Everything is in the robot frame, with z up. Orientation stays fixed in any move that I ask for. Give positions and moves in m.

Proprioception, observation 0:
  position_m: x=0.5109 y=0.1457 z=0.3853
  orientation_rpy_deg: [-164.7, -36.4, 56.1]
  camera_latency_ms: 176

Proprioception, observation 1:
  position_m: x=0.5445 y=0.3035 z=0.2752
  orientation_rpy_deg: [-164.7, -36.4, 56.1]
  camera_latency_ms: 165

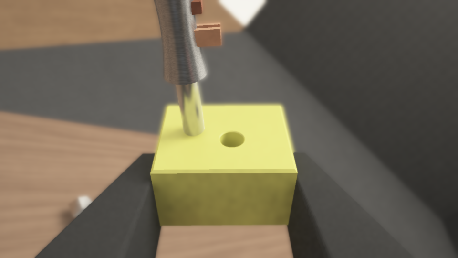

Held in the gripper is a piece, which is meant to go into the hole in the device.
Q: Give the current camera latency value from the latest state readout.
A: 165 ms
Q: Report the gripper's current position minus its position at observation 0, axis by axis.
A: x=0.0336 y=0.1578 z=-0.1101
